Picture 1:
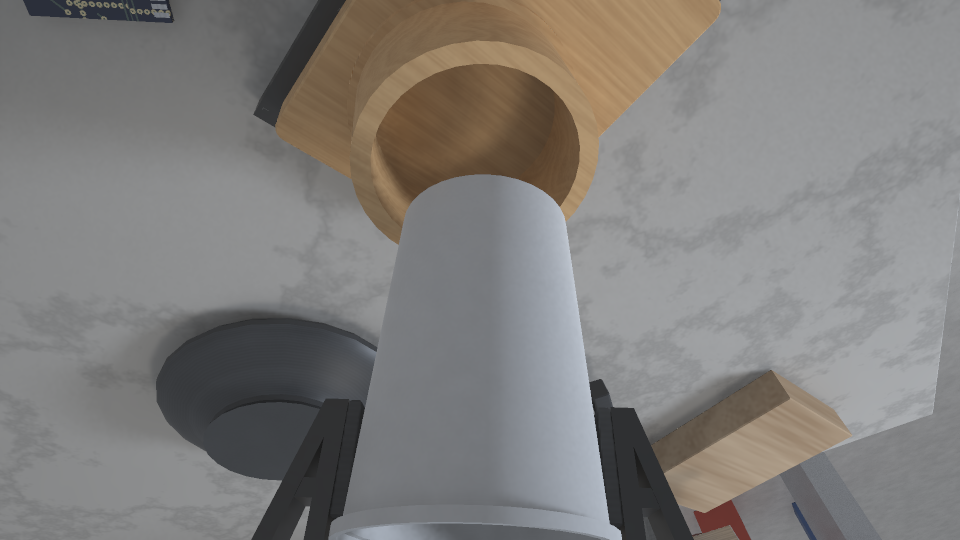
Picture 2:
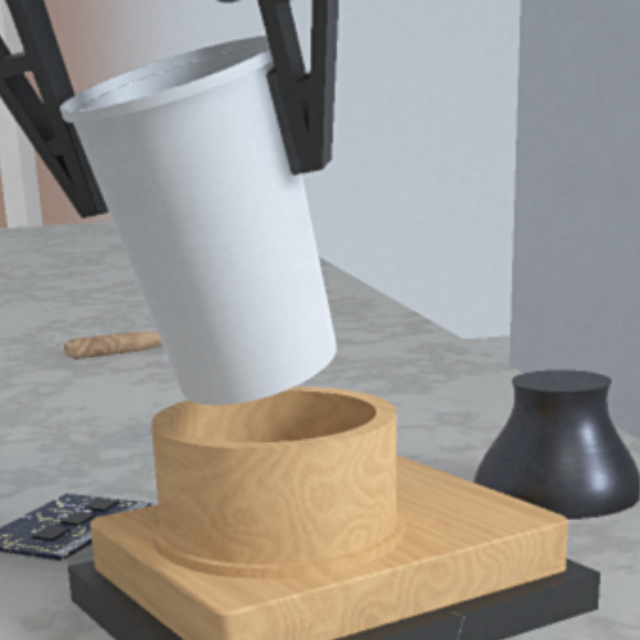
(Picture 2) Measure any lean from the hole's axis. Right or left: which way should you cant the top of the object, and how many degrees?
Right, 13 degrees
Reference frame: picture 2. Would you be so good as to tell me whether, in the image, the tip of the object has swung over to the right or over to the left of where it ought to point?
It has swung 13° over to the right.
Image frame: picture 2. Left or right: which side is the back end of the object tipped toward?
Left
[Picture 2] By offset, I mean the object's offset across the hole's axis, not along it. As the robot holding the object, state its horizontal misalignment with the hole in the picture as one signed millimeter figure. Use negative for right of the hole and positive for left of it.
+2.9 mm
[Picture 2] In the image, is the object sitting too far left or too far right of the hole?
Left
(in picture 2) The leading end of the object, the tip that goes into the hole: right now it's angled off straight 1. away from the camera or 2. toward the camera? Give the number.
1
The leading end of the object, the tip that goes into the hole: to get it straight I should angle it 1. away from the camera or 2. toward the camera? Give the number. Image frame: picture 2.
2
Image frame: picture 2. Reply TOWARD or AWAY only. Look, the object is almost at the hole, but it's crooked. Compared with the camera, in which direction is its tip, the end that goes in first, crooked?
AWAY
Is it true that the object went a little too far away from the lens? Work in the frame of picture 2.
No
